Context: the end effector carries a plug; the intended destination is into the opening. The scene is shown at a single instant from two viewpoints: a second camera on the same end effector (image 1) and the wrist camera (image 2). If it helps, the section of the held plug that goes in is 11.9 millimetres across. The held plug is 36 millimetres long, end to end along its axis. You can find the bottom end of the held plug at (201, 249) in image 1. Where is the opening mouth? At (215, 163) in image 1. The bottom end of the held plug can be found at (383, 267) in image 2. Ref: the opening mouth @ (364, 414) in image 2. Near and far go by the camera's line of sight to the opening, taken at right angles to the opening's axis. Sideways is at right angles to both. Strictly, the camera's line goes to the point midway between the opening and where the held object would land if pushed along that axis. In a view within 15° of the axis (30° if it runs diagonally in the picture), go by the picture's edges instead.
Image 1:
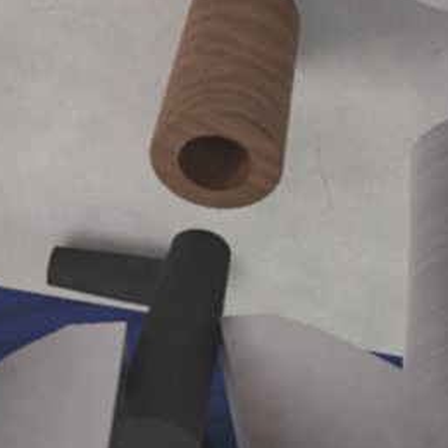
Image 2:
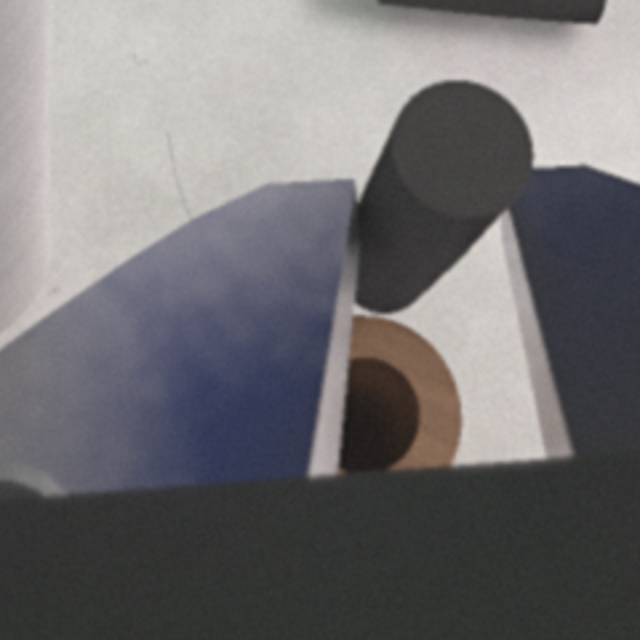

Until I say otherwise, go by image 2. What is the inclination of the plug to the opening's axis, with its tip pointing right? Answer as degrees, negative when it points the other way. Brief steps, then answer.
Tip at (383, 267)
30 mm back along its center line: (448, 170)
If it were straight, that would be at (438, 163)
The difference has a component of 11.7 px right
At about 11.16 px/mm, that's 11.7 / 11.16 = 1.0 mm
Its tail end leans asin(1.0 / 30) = 2° that way, so its tip points left
Answer: -2

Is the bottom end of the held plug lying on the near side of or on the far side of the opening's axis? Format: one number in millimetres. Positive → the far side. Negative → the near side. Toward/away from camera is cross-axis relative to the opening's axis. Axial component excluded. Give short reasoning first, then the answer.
Image 2: tip at (383, 267), opening at (364, 414)
Image 1: tip at (201, 249), opening at (215, 163)
Let g be the gap along the axis, d the offset away from image 2's camera, and s the offset to the right in image 2
s ≈ -6.3 mm
In image 2 it looks 13.2 mm out along the axis: 0.25 g + 0.96 d + 0.08 s = 13.2
In image 1 it looks 14.4 mm out along the axis: 0.69 g + 0.65 d - 0.3 s = 14.4
Solving: g = 6.2 mm, d = 12.7 mm
Answer: +12.7
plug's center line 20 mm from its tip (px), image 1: (177, 348)
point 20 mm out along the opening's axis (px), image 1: (196, 259)
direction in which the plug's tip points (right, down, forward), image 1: [0.16, -0.68, 0.72]
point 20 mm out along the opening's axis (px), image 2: (396, 367)
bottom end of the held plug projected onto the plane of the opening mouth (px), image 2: (374, 284)
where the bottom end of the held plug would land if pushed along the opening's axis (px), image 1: (206, 223)
